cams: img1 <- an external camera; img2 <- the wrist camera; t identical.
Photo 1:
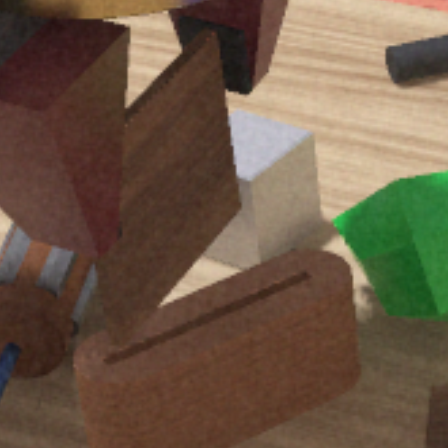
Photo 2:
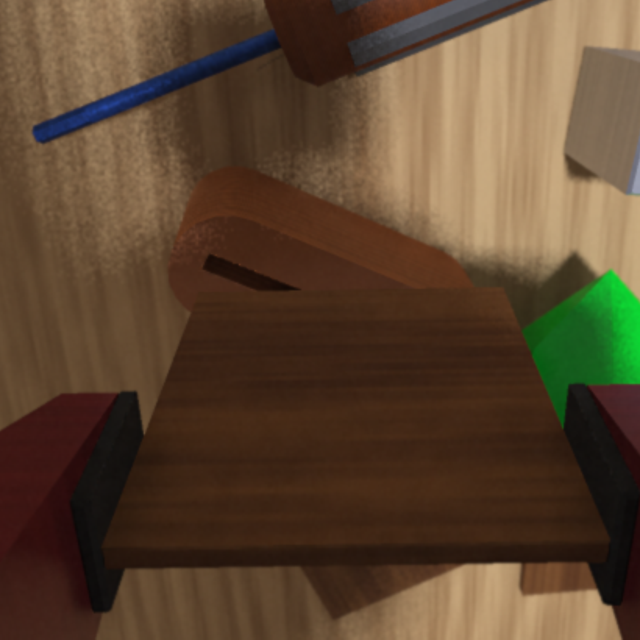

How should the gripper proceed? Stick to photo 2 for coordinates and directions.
Tilt the held part's back end 6.1 degrees right, pivoting on its leading end. Turn it 27.8 degrees clockwise, as seen from its back end. Shift the held part 2.8 mm left and 6.8 mm farther from the camera. Then slide it straight in.
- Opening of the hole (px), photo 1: [208, 316]
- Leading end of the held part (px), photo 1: [178, 274]
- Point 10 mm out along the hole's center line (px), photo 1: [203, 276]
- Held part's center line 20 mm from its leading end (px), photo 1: [165, 199]
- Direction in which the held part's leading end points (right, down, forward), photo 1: [-0.05, 0.75, 0.66]
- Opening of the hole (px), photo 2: [336, 313]
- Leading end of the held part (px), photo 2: [350, 296]
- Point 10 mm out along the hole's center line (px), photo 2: [342, 345]
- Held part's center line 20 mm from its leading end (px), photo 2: [352, 377]
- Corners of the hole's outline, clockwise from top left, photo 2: [208, 254], [460, 354], [452, 368], [201, 269]
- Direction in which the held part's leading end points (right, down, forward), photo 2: [0.00, -0.35, 0.94]
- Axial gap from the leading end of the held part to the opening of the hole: 7.6 mm
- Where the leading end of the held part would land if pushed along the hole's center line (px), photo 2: [345, 275]
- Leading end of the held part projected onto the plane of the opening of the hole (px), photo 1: [182, 304]
